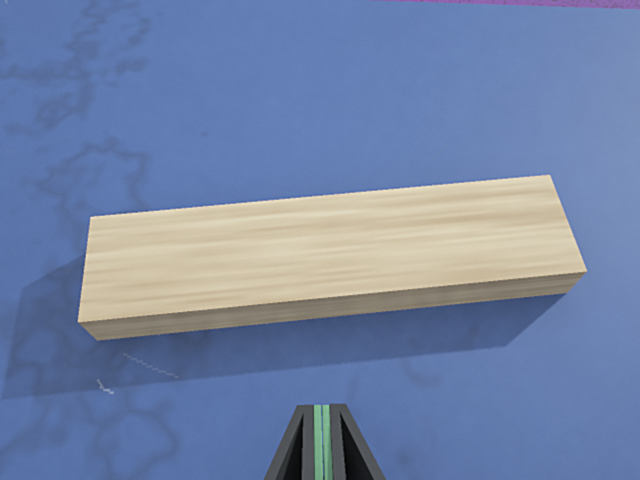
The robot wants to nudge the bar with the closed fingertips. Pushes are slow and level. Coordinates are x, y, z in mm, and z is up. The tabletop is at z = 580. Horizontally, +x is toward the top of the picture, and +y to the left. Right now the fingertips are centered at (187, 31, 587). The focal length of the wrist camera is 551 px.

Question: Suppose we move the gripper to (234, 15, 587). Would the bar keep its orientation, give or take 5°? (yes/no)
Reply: no
